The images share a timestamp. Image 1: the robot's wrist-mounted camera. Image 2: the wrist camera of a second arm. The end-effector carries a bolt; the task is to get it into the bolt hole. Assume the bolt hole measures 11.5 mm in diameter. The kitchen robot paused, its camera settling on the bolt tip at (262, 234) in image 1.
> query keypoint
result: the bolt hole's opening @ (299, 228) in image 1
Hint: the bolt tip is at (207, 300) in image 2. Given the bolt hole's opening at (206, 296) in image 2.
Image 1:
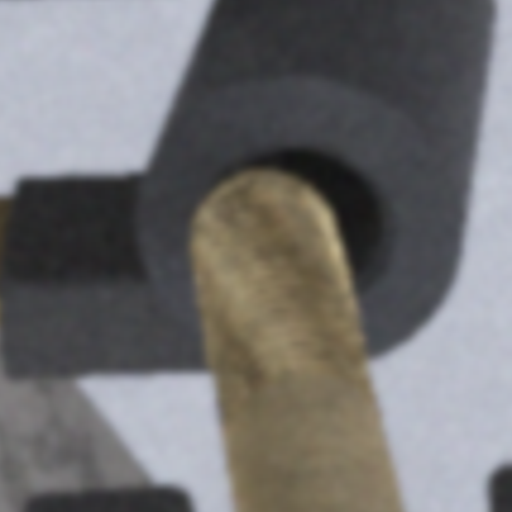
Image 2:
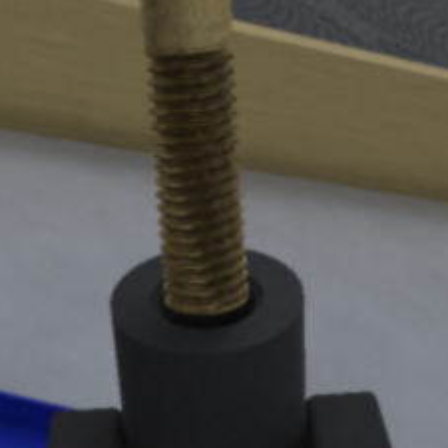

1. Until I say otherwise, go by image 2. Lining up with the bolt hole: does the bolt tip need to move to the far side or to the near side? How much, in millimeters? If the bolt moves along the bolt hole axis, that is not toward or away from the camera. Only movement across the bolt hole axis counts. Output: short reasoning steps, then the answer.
Image 2: tip at (207, 300), bolt hole at (206, 296)
Image 1: tip at (262, 234), bolt hole at (299, 228)
Let g be the gap along the axis, d the offset away from image 2's camera, and s the offset to the right in image 2
s ≈ 0.0 mm
In image 2 it looks -0.5 mm out along the axis: 0.83 g + 0.56 d = -0.5
In image 1 it looks -2.4 mm across the axis (right is positive): 0.96 d + 0.26 s = -2.4
Solving: g = 1.1 mm, d = -2.5 mm
Final answer: 2.5 mm to the far side
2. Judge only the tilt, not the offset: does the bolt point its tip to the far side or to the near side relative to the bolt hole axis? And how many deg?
12 degrees to the near side
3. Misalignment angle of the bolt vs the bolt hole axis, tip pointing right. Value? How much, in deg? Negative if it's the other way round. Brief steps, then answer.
Tip at (207, 300)
30 mm back along its center line: (188, 42)
If it were straight, that would be at (191, 59)
The difference has a component of 2.2 px left
At about 9.44 px/mm, that's 2.2 / 9.44 = 0.2 mm
Its tail end leans asin(0.2 / 30) = 0° that way
Final answer: 0
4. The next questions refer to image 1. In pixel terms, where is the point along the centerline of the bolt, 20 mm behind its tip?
(289, 368)
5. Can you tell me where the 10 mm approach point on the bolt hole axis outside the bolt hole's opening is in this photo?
(281, 293)
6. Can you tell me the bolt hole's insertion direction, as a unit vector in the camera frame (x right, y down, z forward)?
[0.11, -0.39, 0.91]
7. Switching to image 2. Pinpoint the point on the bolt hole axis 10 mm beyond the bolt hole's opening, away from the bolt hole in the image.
(202, 223)
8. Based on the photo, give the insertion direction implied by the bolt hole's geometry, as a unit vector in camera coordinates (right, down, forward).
[0.06, 0.87, 0.49]
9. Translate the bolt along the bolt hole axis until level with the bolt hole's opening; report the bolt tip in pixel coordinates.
(207, 307)
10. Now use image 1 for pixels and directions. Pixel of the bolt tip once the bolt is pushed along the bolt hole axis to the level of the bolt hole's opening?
(263, 227)
